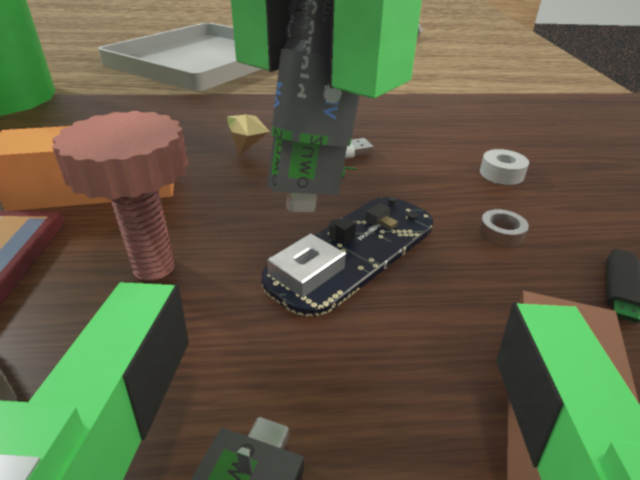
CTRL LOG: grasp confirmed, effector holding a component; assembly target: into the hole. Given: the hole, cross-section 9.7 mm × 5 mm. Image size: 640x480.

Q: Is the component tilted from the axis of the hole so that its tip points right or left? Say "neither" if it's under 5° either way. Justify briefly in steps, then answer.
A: Tip at (300, 210)
50 mm back along its center line: (326, 40)
If it were straight, that would be at (298, 42)
The difference has a component of 29.2 px right
At about 3.75 px/mm, that's 29.2 / 3.75 = 7.8 mm
Its rear end leans asin(7.8 / 50) = 9° that way, so its tip points left
So: Left
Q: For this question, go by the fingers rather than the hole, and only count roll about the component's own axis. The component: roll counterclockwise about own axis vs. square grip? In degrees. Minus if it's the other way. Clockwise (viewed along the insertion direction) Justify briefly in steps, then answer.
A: Across its tip, its midline runs from (287, 209) to (312, 210)
Square in the fingers, that would run from (291, 211) to (308, 208)
So it's rolled about 28° clockwise
So: -28
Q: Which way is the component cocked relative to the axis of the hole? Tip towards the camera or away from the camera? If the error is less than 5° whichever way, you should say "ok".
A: Towards
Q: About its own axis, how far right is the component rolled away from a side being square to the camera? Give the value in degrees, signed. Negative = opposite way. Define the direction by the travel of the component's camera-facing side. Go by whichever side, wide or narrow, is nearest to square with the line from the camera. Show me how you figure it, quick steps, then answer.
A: Across its tip, its midline runs from (287, 209) to (312, 210)
Square to the camera, that would run from (286, 207) to (313, 212)
So it's rolled about 27° right
So: 27
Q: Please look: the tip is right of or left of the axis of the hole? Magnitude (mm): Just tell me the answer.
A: Left, 2.1 mm
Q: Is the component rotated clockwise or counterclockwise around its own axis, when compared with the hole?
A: Clockwise
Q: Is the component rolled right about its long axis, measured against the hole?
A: No
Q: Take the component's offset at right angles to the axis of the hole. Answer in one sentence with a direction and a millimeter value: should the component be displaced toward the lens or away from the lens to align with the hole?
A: It should be displaced 9.0 mm away from the lens.
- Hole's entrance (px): (306, 255)
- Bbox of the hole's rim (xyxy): [292, 247, 320, 264]
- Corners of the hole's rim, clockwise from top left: (292, 258), (311, 247), (320, 252), (302, 264)
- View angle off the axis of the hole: 51°
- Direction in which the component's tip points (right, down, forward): [-0.17, 0.93, 0.32]
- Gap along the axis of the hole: 25.7 mm
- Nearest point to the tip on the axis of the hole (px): (306, 195)
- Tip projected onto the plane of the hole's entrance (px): (301, 271)
